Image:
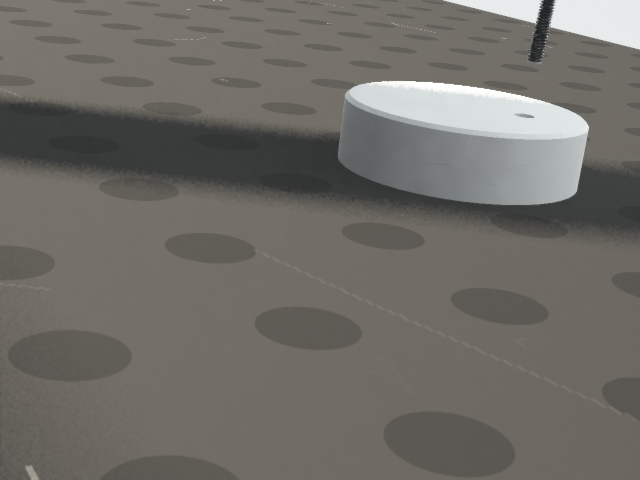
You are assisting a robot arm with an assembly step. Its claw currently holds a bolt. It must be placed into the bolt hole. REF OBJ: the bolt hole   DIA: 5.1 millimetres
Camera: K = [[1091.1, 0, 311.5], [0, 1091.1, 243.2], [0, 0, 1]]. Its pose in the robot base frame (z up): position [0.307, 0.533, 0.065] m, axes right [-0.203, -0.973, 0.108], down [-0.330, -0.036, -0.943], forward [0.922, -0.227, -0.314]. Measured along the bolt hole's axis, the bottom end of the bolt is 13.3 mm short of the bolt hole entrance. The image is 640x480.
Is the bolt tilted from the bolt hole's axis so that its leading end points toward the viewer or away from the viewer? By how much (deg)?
Toward, 1 deg
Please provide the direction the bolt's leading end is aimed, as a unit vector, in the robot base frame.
[0.00, 0.06, -1.00]
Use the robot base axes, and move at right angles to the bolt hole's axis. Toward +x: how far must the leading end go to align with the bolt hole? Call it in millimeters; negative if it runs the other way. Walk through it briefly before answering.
Move to the right ≈ -0.2 mm, along [-0.41, -0.91, 0.00]
Move away from the viewer ≈ 0.4 mm, along [0.91, -0.41, 0.00]
x: -0.2 × -0.41 + 0.4 × 0.91 = 0.4 mm
Final answer: 0.4
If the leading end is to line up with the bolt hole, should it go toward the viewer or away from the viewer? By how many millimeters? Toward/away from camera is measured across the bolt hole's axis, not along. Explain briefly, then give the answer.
Leading end at [534, 62], bolt hole at [524, 115]
Gap along the axis ≈ 13.3 mm
Pushed straight in, it lands at [524, 116]
Its miss has a component of 0.3 px toward the viewer
Scale that way ≈ 0.73 px/mm
Offset = 0.3 / 0.73 = 0.4 mm
Final answer: Away, 0.4 mm
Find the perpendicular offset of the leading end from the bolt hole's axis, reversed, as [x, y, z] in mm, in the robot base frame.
[0.4, 0.0, 0.0]
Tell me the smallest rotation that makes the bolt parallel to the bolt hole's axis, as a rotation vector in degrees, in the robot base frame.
[-4, 0, 0]
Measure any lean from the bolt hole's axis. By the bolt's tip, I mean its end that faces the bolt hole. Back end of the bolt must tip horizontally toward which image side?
Left
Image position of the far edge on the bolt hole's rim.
[524, 113]
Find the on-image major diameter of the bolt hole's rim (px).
21 px
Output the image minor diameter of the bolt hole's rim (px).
4 px
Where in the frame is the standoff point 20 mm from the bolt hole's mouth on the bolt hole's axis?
[538, 33]
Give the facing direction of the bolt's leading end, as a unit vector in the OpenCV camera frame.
[-0.17, 0.94, 0.30]
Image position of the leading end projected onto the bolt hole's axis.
[533, 61]
